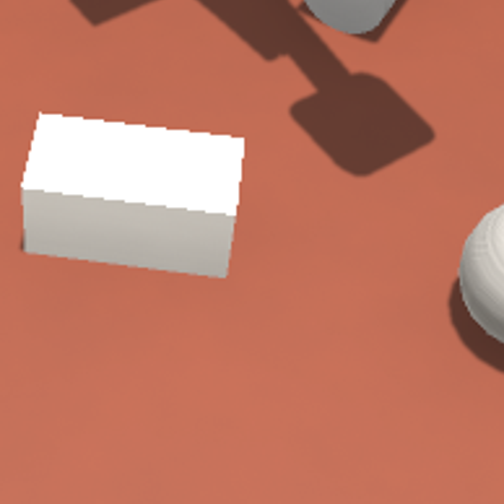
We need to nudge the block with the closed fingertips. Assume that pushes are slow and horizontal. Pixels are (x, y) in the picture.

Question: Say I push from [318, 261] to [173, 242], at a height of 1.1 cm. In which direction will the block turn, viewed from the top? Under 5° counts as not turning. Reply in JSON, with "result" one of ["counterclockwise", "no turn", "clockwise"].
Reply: {"result": "clockwise"}
